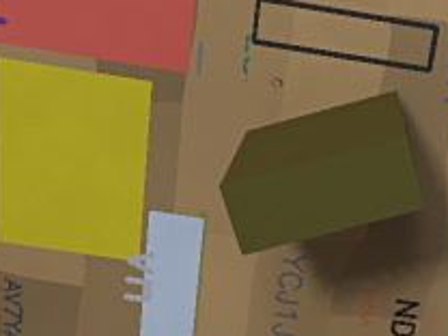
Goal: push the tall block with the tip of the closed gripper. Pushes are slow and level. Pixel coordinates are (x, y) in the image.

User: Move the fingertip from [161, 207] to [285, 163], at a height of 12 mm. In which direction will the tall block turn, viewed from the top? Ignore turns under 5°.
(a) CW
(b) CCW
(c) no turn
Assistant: c
